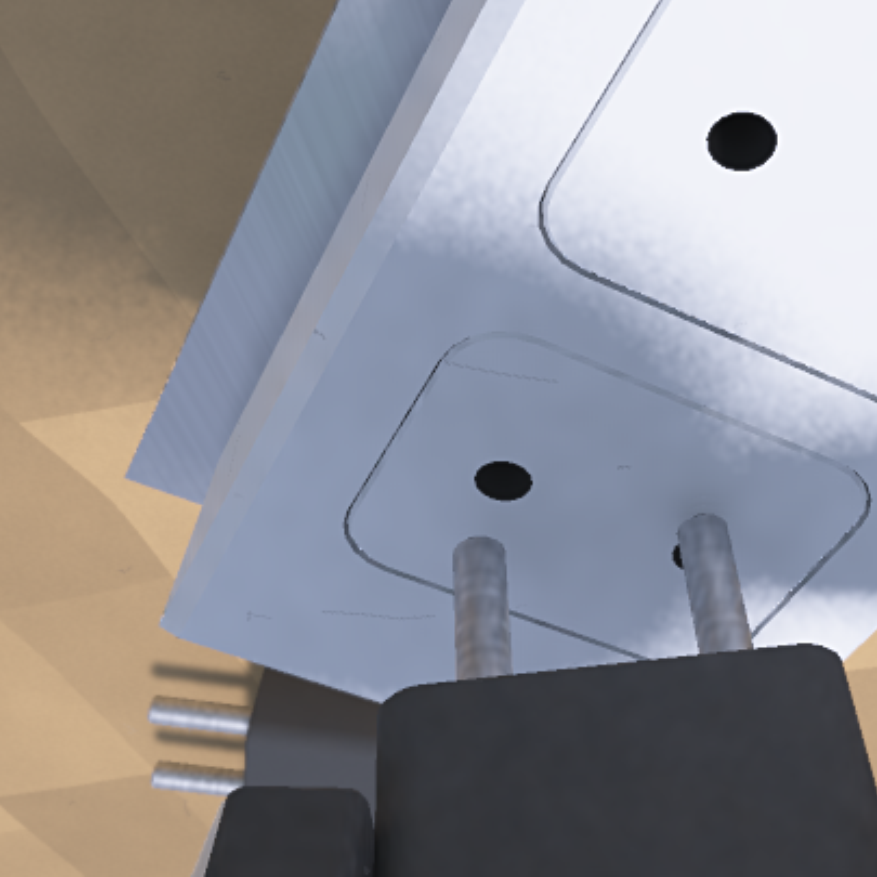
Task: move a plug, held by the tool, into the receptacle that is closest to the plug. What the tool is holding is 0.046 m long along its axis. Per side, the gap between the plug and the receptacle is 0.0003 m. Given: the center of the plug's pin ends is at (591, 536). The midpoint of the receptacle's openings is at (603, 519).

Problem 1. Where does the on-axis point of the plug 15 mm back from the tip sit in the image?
(610, 695)
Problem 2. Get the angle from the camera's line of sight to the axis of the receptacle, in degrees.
49
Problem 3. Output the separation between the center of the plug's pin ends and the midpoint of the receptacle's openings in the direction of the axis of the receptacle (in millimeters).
1.8
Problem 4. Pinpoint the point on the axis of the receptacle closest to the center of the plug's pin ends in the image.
(602, 535)
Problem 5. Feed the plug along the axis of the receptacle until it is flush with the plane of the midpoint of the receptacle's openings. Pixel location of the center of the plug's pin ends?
(591, 520)
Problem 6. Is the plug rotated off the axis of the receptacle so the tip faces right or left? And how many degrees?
8° left
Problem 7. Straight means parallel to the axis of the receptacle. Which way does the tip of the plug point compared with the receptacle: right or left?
Left
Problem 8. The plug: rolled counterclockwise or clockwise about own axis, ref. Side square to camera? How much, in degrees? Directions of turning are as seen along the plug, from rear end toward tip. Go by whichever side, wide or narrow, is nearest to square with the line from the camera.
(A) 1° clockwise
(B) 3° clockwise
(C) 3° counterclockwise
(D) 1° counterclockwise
B
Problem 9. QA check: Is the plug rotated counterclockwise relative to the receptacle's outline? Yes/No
Yes
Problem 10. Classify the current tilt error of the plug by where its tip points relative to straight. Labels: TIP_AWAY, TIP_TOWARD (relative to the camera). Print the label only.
TIP_TOWARD
